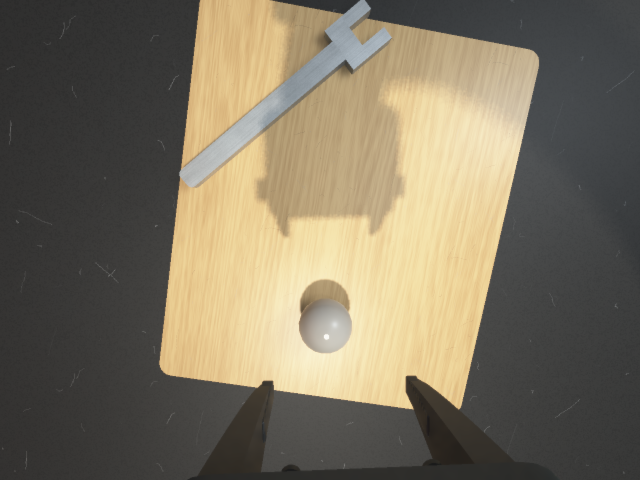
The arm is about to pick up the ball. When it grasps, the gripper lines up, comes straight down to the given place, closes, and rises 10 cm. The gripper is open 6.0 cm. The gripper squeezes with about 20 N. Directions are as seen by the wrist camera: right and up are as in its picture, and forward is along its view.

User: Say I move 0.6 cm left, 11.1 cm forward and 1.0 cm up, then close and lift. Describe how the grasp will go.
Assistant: It's held firmly, and lifts cleanly.
